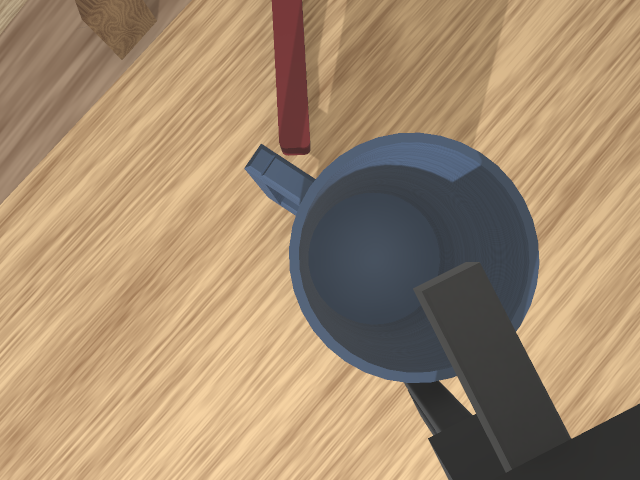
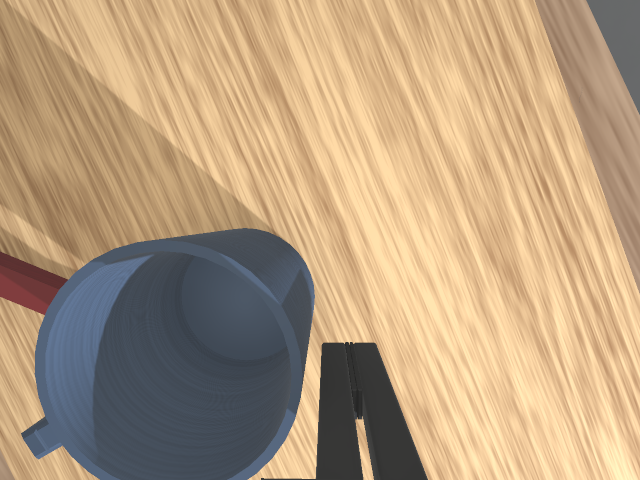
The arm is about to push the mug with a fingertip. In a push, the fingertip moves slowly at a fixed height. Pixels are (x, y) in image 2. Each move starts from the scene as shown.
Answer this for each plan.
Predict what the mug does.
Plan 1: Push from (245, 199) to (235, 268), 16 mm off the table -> It slides along with almost no turn.
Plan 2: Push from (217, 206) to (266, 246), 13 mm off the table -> It slides, and turns clockwise by about 30° (seen from above).
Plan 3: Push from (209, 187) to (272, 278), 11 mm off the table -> It slides, and turns clockwise by about 35° (seen from above).
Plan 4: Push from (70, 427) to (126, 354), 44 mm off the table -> It slides, and turns clockwise by about 10° (seen from above).
